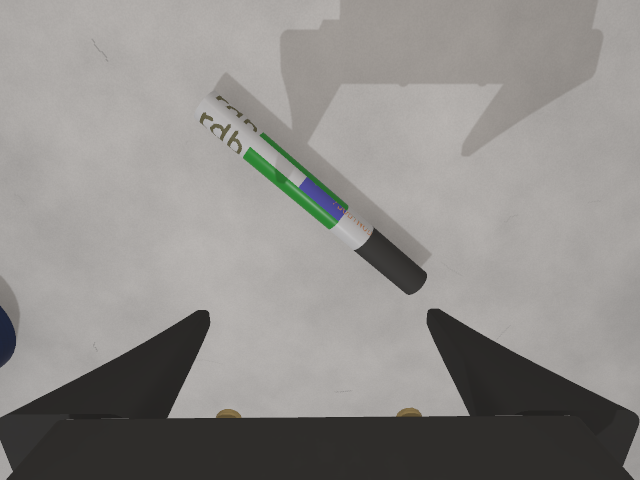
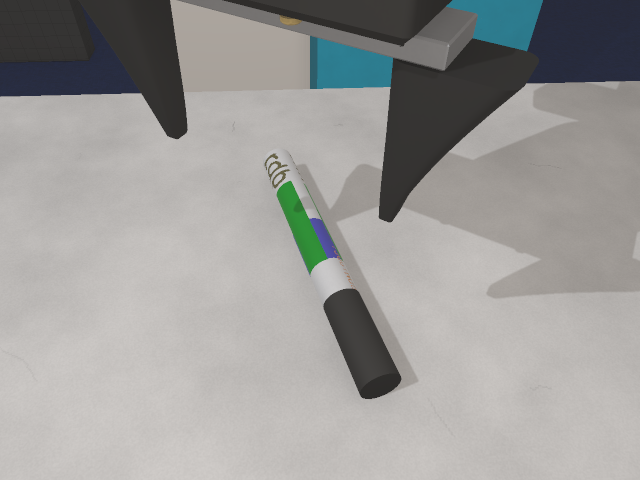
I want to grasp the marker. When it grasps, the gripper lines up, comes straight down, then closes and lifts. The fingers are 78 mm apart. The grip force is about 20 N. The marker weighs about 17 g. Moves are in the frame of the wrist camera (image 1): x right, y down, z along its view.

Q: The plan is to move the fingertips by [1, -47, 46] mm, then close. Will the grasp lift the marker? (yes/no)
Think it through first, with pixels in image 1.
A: Open fingertips: [241, 201] and [399, 200]
Their height above the table: 13 mm
Way in: clear.
The fingers overlap it by 3 mm from their tips.
They meet a corner or a slope.
That's too steep for friction to hold.
Answer: no
